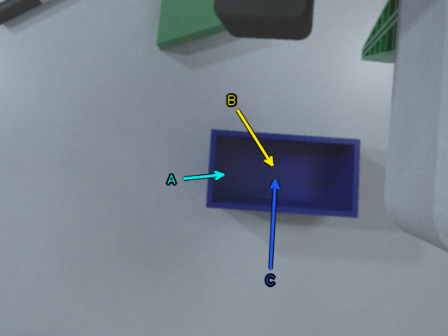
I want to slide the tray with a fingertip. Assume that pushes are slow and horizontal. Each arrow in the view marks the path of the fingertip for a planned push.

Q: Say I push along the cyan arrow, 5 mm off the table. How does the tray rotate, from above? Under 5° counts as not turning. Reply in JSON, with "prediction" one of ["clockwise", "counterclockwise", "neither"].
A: {"prediction": "neither"}
